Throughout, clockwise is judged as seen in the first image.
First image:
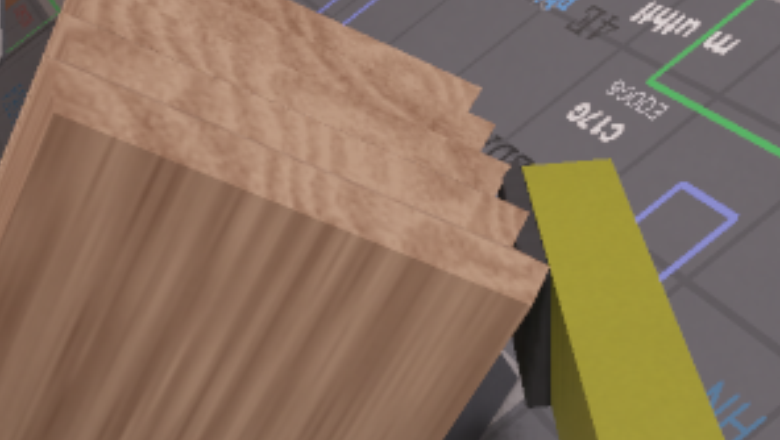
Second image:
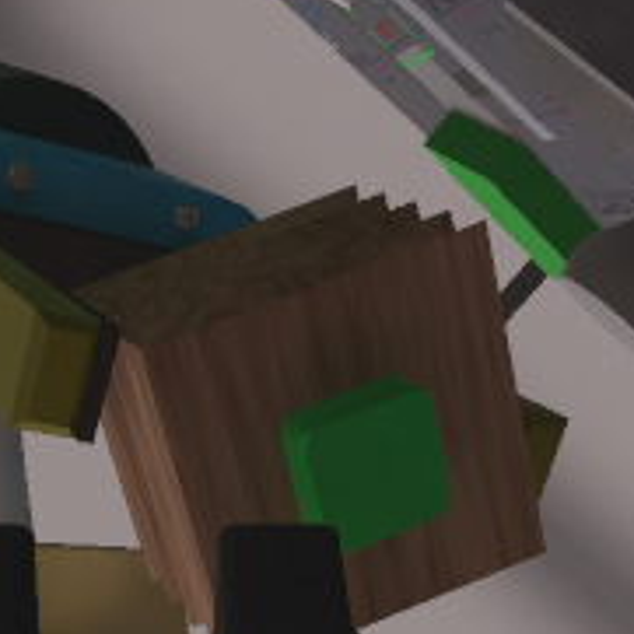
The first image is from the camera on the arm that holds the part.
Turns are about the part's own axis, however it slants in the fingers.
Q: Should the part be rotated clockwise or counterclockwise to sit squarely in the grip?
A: Counterclockwise
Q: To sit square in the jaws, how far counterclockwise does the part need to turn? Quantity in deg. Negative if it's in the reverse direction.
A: 32
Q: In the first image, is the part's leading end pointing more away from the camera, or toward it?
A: Away
